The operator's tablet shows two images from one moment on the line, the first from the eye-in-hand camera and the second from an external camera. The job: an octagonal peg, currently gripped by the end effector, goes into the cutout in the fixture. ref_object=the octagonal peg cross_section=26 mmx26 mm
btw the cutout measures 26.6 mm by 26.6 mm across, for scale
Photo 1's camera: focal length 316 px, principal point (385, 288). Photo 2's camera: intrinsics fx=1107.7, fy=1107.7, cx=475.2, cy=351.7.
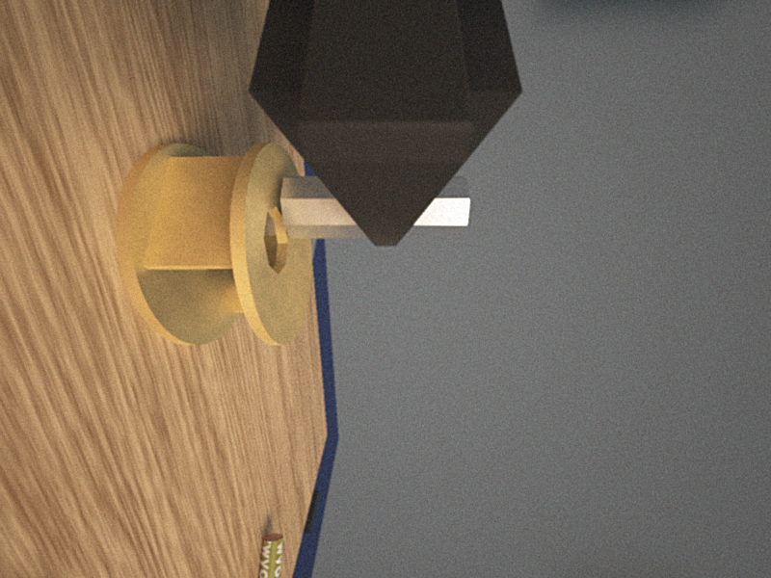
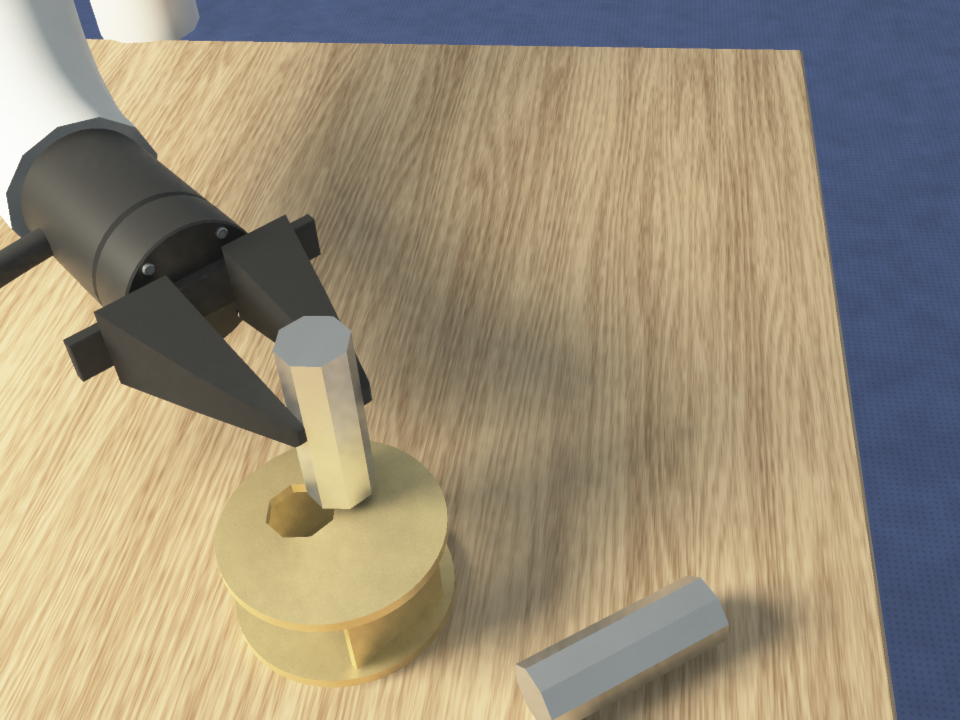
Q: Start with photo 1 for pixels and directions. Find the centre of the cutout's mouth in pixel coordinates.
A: (277, 240)
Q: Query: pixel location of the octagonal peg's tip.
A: (290, 207)
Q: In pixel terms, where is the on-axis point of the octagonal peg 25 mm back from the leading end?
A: (345, 207)
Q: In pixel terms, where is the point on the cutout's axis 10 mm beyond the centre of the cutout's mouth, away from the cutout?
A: (300, 240)
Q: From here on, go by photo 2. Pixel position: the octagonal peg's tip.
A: (341, 482)
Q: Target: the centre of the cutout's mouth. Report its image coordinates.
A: (300, 510)
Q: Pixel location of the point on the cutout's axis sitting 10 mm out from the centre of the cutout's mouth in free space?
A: (296, 493)
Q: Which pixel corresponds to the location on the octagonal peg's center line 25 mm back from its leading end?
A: (332, 440)
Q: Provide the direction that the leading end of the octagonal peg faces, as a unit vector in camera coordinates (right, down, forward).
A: [0.05, 0.72, 0.69]
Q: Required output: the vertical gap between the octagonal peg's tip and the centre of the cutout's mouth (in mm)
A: 3.1
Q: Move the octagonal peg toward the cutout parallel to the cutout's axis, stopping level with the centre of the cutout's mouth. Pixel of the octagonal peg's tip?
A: (342, 487)
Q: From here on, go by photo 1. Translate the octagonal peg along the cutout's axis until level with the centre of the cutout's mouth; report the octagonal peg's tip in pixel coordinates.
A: (283, 207)
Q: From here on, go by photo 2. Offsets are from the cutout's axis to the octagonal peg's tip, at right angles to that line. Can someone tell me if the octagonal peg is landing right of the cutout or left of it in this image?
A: It's landing right of it.
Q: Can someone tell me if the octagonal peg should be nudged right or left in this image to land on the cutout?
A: It should be nudged left.
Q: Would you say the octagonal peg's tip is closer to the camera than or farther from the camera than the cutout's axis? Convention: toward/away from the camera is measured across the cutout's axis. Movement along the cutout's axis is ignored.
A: Farther
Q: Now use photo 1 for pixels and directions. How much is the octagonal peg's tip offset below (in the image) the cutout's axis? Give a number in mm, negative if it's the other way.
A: -14.4
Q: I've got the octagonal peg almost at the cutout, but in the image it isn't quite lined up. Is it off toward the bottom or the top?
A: top
